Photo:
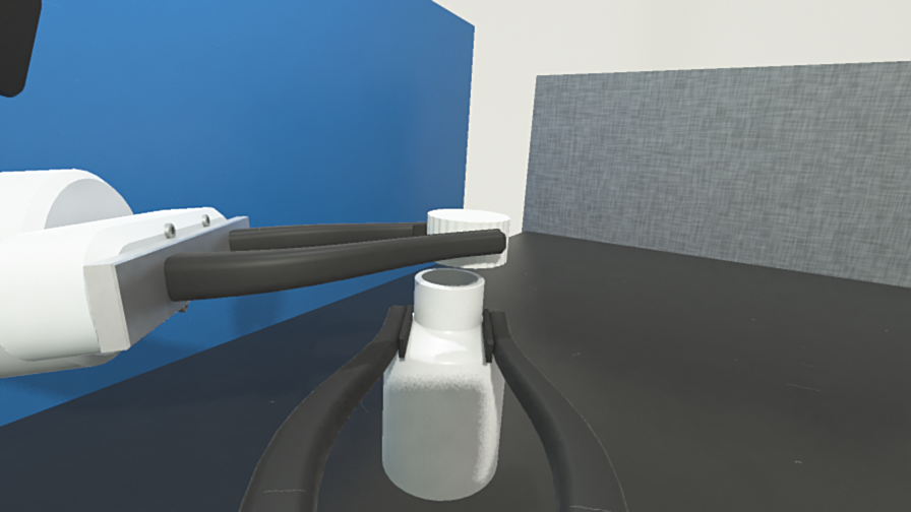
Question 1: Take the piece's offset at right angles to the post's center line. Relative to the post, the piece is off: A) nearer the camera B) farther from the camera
B
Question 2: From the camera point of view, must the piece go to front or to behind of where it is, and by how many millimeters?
To front, 4 mm
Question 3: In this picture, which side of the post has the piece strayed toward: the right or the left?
It has strayed toward the right.
